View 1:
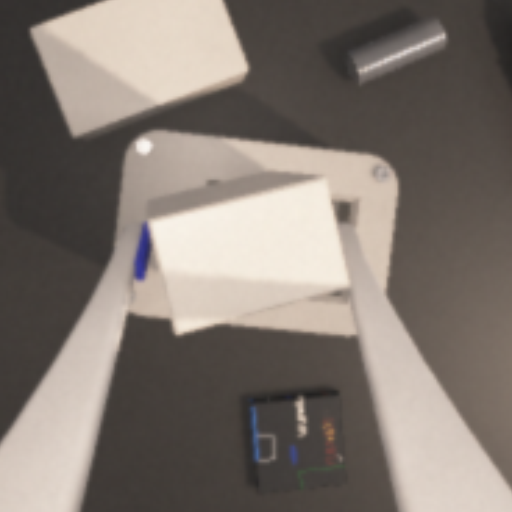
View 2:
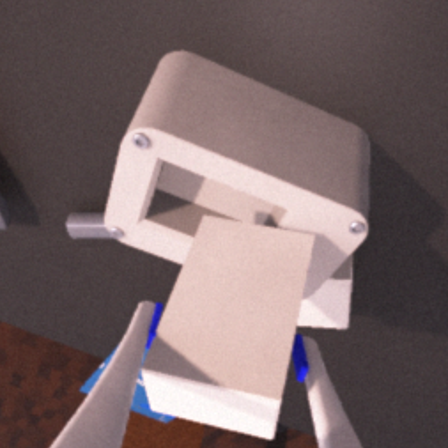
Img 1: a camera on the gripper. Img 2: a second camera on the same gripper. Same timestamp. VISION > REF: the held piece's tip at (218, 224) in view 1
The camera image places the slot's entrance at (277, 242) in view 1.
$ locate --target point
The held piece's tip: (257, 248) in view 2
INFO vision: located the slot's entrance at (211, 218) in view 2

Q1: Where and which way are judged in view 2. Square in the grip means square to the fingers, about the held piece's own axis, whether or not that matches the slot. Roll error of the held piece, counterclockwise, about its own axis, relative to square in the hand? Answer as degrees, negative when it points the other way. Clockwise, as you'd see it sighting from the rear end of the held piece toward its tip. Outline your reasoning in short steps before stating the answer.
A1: Across its tip, its midline runs from (207, 239) to (308, 258)
Square in the fingers, that would run from (208, 231) to (305, 265)
So it's rolled about 13° counterclockwise
Answer: 13
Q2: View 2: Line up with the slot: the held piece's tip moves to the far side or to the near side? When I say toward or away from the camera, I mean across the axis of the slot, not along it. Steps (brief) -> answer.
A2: Tip at (257, 248), slot at (211, 218)
Gap along the axis ≈ 1.9 mm
Pushed straight in, it lands at (257, 244)
Its miss has a component of 14.8 px to the far side
Scale that way ≈ 1.97 px/mm
Offset = 14.8 / 1.97 = 7.5 mm
Answer: near side
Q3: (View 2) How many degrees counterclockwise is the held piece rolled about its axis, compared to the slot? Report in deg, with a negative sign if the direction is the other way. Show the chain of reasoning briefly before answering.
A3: Across its tip, its midline runs from (207, 239) to (308, 258)
Matched to the slot, that would run from (209, 227) to (303, 269)
So it's rolled about 20° counterclockwise
Answer: 20
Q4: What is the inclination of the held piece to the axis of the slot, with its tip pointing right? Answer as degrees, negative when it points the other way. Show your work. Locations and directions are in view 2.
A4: Tip at (257, 248)
50 mm back along its center line: (220, 371)
If it were straight, that would be at (232, 376)
The difference has a component of 13.4 px left
At about 3.44 px/mm, that's 13.4 / 3.44 = 3.9 mm
Its rear end leans asin(3.9 / 50) = 4° that way, so its tip points right
Answer: 4
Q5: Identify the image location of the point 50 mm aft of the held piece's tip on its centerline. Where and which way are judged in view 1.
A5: (243, 247)
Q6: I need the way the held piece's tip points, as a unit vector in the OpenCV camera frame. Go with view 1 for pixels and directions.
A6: [-0.14, -0.05, 0.99]
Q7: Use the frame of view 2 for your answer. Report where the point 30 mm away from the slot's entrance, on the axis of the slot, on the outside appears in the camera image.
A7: (192, 288)
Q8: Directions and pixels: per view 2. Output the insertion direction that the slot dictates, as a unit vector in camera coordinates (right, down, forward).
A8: [0.17, -0.79, 0.58]
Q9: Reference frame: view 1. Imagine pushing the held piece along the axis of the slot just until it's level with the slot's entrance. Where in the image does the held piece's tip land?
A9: (218, 223)
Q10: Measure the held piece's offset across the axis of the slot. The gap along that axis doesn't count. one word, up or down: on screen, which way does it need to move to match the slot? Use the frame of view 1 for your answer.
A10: down
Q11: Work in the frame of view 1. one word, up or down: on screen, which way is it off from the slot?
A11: up
